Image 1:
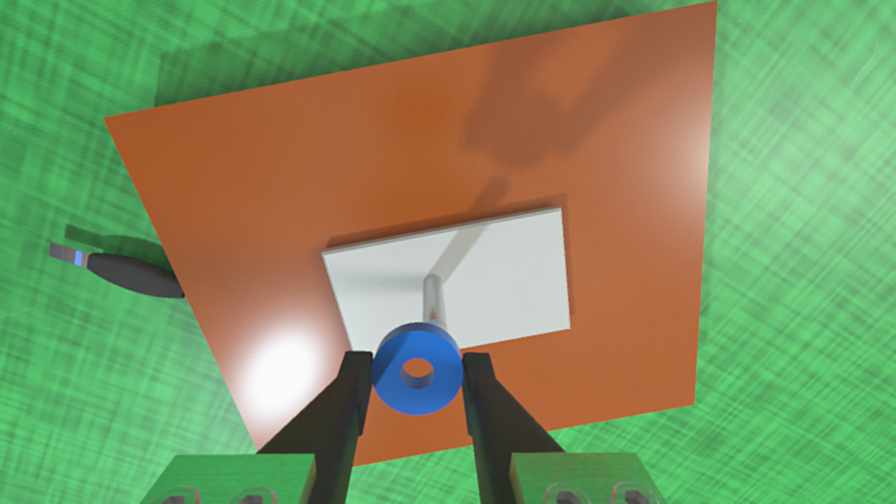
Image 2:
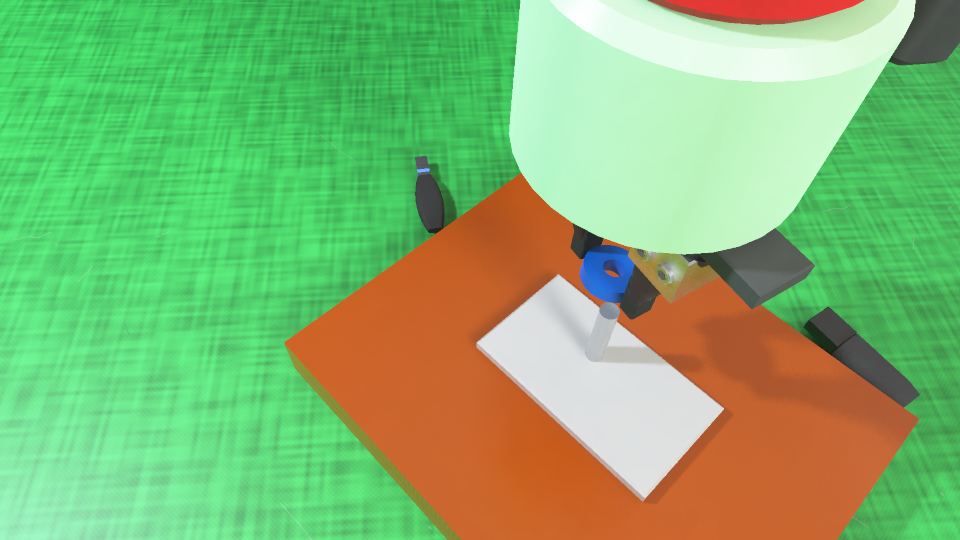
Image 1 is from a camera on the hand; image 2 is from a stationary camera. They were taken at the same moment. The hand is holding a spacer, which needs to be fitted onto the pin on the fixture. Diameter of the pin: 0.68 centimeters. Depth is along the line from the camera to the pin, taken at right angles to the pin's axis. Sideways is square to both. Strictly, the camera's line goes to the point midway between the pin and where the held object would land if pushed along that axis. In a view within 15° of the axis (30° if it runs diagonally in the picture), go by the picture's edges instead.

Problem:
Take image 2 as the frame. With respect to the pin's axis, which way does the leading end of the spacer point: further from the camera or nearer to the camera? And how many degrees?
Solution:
8 deg nearer
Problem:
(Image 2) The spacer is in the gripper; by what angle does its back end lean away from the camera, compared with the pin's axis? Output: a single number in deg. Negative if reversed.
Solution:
8
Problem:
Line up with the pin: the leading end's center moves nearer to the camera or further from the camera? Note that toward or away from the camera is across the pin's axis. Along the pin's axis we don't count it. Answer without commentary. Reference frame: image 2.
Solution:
nearer
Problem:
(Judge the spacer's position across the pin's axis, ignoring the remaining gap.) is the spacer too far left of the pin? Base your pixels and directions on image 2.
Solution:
yes
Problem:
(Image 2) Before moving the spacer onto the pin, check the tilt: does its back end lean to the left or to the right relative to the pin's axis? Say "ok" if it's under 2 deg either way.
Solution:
right
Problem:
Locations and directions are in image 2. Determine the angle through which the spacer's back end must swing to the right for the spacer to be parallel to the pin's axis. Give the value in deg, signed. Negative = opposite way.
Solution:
-4
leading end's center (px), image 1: (418, 362)
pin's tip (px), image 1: (434, 330)
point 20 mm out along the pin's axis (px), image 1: (436, 379)
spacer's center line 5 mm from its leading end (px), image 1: (417, 373)
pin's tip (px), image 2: (609, 310)
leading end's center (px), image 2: (609, 279)
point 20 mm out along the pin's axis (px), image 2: (621, 276)
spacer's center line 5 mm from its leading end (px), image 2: (614, 268)
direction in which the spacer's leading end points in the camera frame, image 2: [-0.14, 0.65, 0.75]
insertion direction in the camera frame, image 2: [-0.03, 0.58, 0.82]
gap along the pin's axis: 13.7 mm
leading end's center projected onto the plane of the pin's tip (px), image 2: (602, 302)
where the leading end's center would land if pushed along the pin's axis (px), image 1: (419, 330)
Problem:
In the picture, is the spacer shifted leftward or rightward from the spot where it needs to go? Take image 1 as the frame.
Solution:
It's shifted leftward.
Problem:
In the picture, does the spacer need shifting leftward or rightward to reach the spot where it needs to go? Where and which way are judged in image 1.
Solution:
It needs shifting rightward.
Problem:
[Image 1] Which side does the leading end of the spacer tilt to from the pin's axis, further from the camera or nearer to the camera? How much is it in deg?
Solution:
9 deg further
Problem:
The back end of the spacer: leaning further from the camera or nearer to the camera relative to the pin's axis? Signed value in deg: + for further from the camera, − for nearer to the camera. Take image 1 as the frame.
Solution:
-9
